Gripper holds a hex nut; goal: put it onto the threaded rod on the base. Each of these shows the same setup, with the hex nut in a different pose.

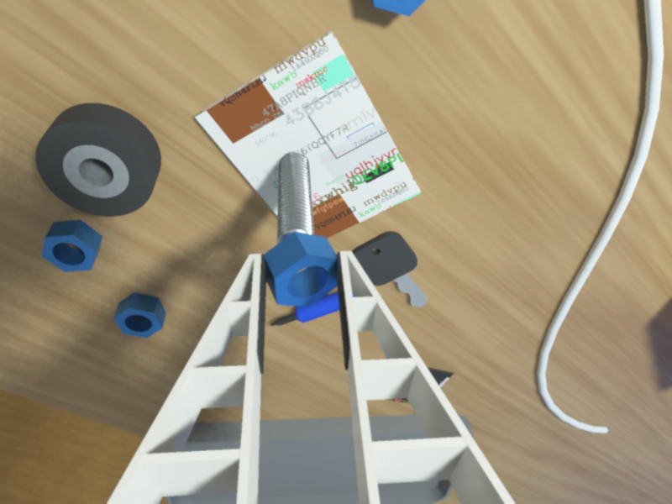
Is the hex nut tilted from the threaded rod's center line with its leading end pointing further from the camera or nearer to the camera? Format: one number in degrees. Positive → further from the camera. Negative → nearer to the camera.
-2
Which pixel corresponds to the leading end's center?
[295, 258]
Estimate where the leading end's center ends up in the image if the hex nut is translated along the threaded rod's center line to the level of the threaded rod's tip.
[295, 240]
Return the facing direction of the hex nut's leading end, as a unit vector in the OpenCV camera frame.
[-0.39, -0.65, 0.65]

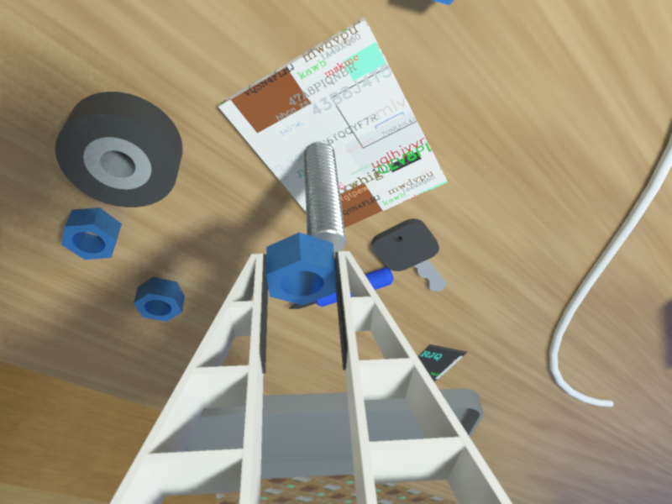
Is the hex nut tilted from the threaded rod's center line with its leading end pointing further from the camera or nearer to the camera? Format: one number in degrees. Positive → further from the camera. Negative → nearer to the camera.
-5
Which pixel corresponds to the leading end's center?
[300, 255]
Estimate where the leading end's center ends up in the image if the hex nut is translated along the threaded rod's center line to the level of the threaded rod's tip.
[300, 243]
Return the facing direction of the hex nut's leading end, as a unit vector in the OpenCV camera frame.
[-0.08, -0.78, 0.62]

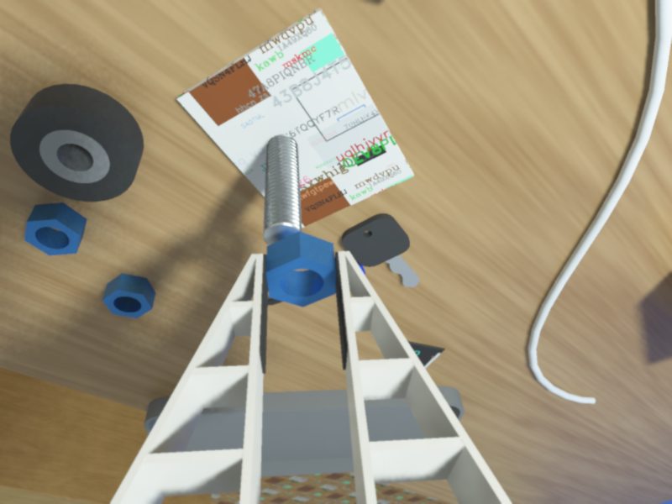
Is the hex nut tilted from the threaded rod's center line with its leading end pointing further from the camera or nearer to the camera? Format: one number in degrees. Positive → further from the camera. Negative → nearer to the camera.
0
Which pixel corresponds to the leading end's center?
[300, 257]
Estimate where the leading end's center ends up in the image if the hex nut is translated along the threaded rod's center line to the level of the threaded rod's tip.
[300, 241]
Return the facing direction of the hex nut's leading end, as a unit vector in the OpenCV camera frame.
[-0.07, -0.72, 0.69]
